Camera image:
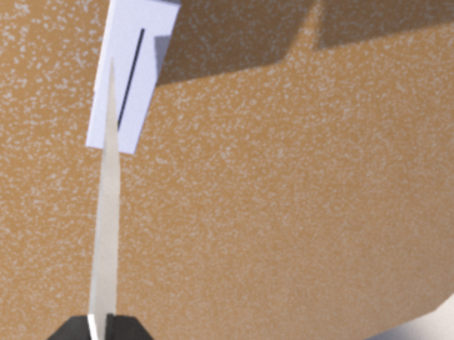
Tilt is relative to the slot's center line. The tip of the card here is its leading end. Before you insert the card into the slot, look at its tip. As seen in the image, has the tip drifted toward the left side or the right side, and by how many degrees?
The left side, 2 degrees

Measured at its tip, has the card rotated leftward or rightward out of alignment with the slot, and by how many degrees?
Leftward, 2°

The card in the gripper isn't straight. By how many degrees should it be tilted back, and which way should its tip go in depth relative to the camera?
3°, tip toward the camera

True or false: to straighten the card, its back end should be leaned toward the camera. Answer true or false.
false

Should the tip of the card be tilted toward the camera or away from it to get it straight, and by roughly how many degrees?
Toward the camera, 3°

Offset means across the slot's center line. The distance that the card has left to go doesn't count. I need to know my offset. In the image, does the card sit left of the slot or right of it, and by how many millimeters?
Left of it, 3.2 mm

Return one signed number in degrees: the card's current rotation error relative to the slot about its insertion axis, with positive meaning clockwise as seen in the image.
-13

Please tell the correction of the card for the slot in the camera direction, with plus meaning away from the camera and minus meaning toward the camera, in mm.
-4.4 mm

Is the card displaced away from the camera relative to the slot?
Yes
